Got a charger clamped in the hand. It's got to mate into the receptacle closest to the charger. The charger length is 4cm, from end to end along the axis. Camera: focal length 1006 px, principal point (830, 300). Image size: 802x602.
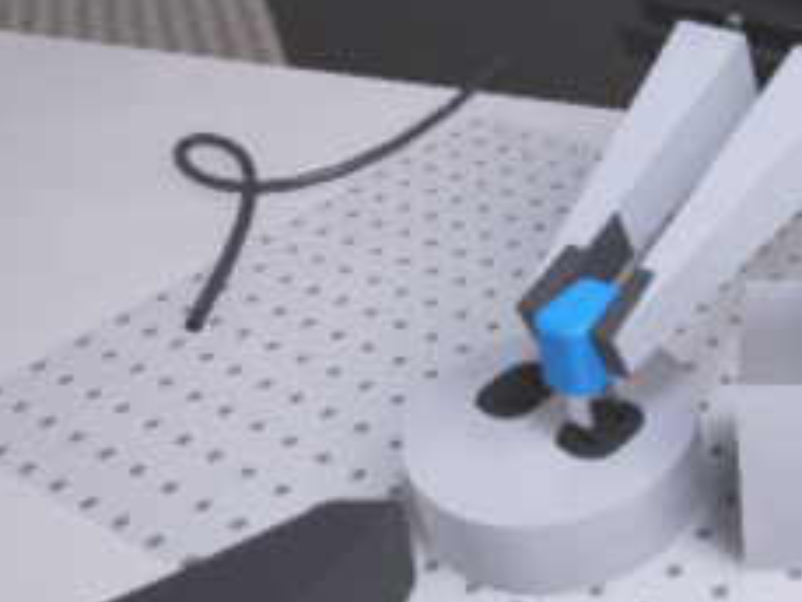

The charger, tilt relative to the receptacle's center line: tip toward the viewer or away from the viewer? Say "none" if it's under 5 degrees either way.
none

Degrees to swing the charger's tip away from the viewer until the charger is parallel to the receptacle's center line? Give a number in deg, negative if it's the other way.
0

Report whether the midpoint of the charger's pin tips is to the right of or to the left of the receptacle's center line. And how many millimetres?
left, 0.3 mm

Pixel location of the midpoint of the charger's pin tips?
(596, 411)

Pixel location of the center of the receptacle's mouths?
(600, 427)

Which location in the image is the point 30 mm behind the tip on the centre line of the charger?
(583, 331)

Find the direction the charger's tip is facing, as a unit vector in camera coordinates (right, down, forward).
[-0.01, 0.80, 0.60]

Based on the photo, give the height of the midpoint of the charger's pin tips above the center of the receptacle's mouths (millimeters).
6.8 mm

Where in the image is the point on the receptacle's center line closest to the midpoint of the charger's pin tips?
(597, 410)

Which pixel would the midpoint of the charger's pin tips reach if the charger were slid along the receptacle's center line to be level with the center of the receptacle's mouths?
(599, 428)
